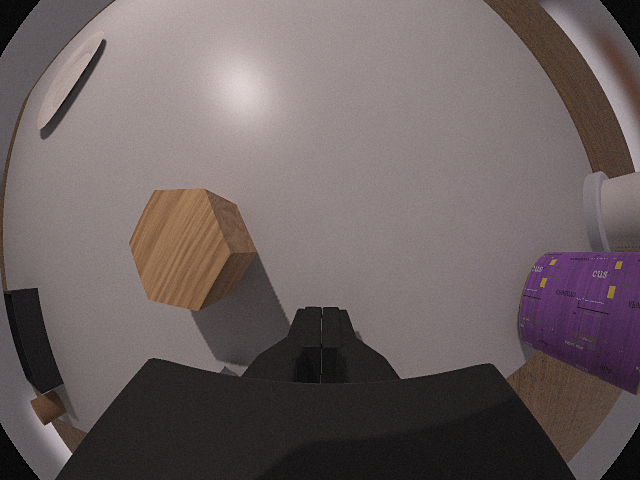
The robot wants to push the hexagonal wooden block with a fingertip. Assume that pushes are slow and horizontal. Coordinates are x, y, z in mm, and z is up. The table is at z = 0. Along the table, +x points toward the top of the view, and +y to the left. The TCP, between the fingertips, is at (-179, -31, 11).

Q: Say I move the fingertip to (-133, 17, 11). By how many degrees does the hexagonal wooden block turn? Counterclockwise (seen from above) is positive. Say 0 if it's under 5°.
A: 27

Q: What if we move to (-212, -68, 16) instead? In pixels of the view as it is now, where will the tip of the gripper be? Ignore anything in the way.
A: (392, 385)

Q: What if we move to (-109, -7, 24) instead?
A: (264, 171)
